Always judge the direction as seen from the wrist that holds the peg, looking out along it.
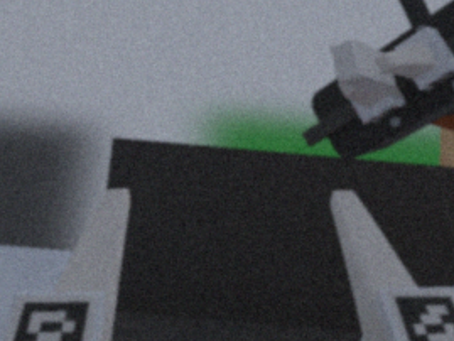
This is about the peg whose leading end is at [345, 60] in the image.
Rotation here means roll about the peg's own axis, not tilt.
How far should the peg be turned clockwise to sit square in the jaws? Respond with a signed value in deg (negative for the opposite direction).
+15.7
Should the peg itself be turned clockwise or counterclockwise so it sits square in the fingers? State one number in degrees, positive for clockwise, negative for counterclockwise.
+15.7
